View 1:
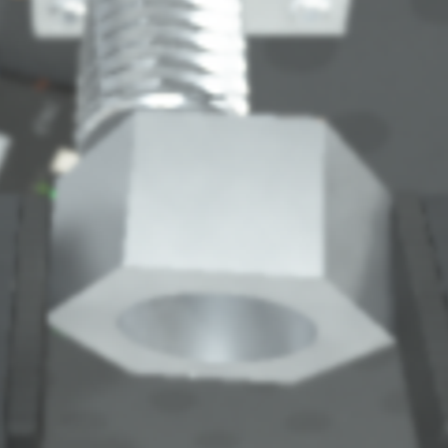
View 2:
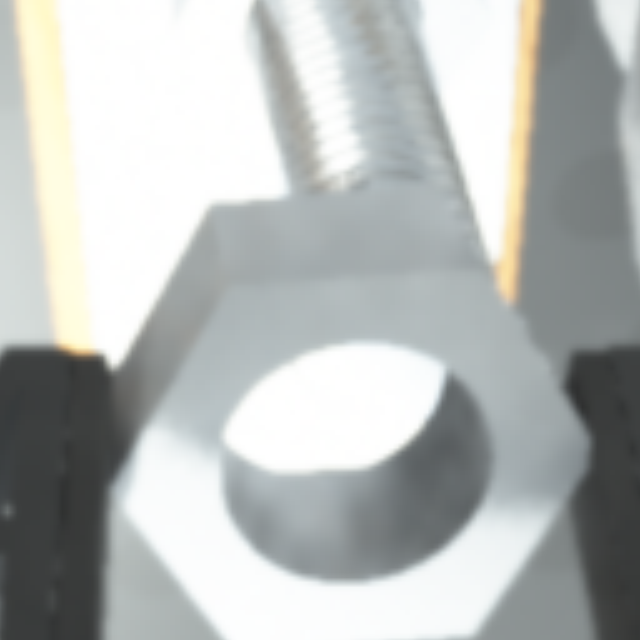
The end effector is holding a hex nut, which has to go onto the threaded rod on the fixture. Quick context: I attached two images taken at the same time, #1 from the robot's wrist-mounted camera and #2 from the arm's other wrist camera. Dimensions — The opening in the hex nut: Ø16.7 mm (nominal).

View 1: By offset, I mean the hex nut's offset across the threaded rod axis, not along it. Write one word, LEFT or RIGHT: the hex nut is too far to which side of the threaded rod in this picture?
RIGHT
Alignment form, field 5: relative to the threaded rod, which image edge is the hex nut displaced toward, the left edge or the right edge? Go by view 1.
Right edge
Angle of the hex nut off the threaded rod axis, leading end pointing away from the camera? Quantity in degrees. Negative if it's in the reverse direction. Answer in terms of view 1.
-11
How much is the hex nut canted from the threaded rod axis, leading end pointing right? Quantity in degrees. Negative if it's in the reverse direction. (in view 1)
3
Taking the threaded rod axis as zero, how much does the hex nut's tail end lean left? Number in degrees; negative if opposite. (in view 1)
3
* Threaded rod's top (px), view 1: (161, 156)
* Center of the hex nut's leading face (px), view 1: (223, 184)
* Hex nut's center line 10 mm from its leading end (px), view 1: (218, 289)
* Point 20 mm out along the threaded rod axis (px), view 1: (159, 351)
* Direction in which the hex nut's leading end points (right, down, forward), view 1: [0.08, -0.89, 0.44]
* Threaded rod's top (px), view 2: (398, 340)
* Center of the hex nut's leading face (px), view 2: (323, 366)
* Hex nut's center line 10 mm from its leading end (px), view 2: (347, 440)
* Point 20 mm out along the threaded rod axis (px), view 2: (442, 545)
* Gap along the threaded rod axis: 3 mm
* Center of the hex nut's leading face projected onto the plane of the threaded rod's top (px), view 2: (319, 340)
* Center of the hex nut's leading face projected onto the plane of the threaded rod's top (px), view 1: (222, 159)
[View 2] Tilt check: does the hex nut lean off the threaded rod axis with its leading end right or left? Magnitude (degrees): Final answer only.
5° left
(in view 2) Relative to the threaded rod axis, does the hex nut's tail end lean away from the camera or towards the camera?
Towards
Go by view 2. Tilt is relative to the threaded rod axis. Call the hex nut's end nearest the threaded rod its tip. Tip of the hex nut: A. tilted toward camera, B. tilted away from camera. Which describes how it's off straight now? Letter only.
B
